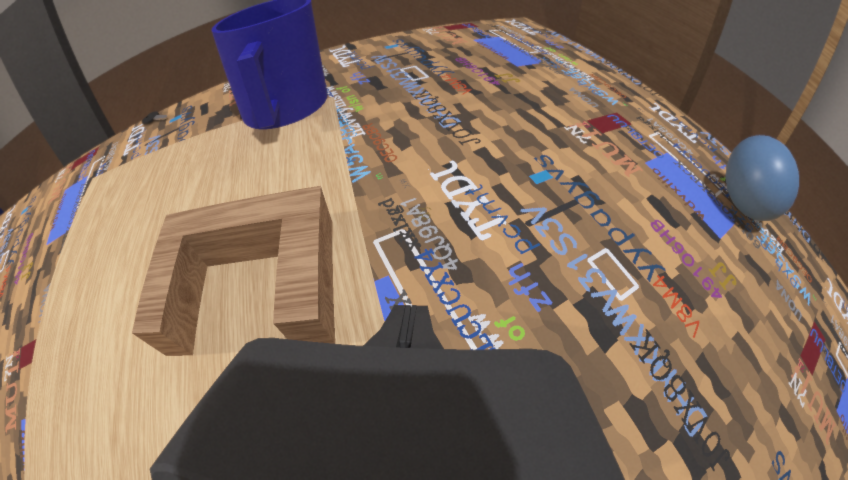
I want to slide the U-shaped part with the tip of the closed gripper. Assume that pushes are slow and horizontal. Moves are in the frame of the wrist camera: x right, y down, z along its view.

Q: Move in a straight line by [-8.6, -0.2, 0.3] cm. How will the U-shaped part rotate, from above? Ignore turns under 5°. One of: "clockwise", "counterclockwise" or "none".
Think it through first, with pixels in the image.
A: The push goes from [411, 310] to [243, 298].
In the image, it goes mostly left.
The center of mass is at [237, 260]. Projected to the push's height, it's at [245, 271].
The push's line passes below the center of mass.
Pushing left, below the center of mass, turns it clockwise.
Answer: clockwise
